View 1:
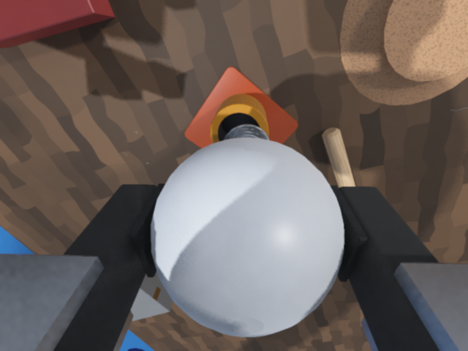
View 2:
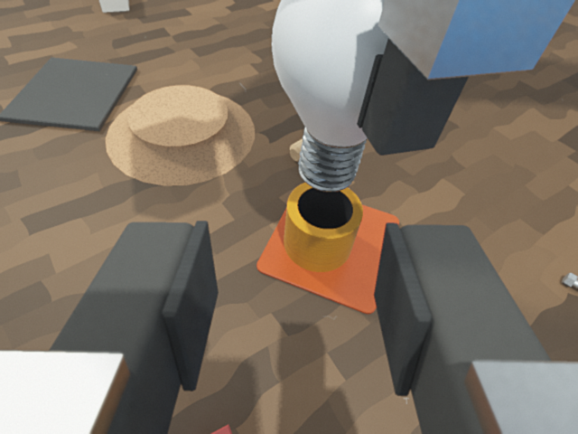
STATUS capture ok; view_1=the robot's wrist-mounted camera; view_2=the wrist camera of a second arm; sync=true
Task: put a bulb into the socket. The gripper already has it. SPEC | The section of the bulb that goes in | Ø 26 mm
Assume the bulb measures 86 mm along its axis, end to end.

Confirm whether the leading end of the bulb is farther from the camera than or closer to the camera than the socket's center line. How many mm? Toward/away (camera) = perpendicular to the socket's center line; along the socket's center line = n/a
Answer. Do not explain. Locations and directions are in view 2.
4.3 mm farther
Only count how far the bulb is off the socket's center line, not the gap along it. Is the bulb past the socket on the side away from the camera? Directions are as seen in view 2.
Yes
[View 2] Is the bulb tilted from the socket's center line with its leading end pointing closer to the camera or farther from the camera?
closer
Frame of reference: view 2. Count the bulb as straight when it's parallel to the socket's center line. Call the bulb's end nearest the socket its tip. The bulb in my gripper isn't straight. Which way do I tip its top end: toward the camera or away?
Toward the camera.
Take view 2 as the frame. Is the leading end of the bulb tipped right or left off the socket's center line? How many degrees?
1° left
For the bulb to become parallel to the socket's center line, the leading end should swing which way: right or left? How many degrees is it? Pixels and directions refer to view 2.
1° right
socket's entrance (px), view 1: (239, 134)
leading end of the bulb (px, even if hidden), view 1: (246, 146)
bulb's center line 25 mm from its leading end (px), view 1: (246, 170)
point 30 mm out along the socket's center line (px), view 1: (236, 156)
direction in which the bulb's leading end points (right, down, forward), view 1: [0.03, -0.56, 0.83]
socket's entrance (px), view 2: (325, 206)
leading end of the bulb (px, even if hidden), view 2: (326, 172)
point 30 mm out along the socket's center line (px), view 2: (335, 160)
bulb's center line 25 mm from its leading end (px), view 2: (336, 126)
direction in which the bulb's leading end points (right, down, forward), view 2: [-0.08, 0.65, 0.76]
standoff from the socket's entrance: 18.1 mm
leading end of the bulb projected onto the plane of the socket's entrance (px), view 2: (321, 199)
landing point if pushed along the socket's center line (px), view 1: (247, 134)
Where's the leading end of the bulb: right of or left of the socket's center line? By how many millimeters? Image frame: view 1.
5.0 mm right
